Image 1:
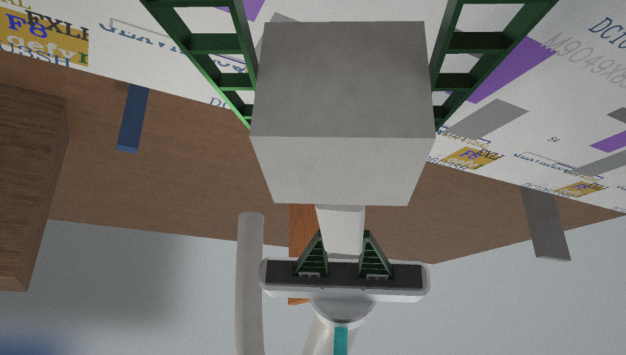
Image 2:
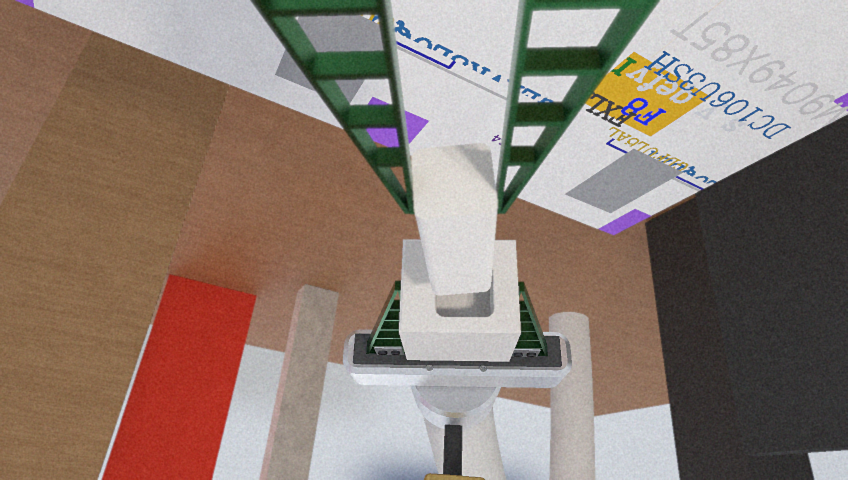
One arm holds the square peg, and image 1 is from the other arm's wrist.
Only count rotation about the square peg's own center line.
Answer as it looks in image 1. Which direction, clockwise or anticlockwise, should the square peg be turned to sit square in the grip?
Anticlockwise
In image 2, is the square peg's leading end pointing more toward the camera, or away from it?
Away
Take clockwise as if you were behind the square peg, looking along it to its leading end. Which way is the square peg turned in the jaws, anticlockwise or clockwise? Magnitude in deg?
5 deg anticlockwise
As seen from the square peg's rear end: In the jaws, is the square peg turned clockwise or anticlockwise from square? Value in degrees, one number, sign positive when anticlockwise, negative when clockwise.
5
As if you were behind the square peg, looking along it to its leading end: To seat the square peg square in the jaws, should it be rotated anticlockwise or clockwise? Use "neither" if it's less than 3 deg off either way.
Clockwise
